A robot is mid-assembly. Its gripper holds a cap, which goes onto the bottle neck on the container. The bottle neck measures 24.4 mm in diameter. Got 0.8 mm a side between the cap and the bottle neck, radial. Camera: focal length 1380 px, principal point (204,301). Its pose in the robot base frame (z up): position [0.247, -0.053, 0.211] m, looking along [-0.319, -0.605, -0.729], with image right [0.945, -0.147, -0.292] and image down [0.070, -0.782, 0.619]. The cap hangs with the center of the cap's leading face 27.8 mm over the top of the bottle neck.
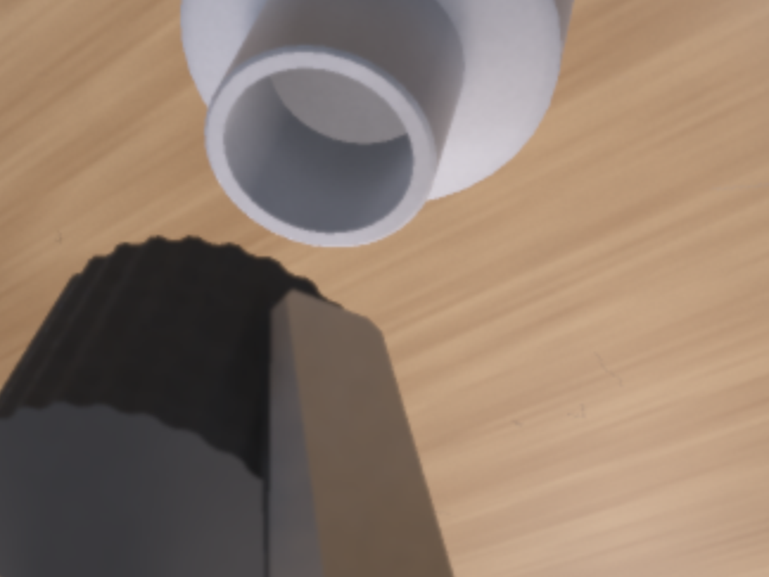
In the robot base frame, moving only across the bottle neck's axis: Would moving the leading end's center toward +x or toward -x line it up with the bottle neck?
+x
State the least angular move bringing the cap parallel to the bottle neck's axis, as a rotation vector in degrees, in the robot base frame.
[-1, 1, 0]
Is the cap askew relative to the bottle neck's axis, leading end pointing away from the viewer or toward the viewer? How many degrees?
toward, 1 deg
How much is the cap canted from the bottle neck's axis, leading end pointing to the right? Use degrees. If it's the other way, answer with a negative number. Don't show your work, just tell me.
+1
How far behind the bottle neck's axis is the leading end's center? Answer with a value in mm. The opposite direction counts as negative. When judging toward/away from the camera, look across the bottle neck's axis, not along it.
+7
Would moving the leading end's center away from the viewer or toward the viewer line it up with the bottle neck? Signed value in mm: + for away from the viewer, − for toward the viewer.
-7
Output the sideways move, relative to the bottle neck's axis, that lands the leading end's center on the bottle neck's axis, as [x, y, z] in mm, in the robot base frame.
[3.4, 6.3, 0.0]
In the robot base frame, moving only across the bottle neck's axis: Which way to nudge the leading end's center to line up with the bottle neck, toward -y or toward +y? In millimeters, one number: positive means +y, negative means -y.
+6
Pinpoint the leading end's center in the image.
(216,376)
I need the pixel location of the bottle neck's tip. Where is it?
(316,154)
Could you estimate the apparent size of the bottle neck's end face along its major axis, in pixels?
228 px
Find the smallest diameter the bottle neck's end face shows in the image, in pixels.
186 px
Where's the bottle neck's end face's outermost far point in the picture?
(281,235)
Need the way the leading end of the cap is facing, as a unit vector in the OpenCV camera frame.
[0.31, -0.63, 0.71]
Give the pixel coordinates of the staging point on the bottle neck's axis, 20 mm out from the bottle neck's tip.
(266,272)
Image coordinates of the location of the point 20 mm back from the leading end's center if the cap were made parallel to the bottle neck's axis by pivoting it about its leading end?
(145,539)
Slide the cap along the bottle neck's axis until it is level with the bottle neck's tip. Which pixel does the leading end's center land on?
(291,203)
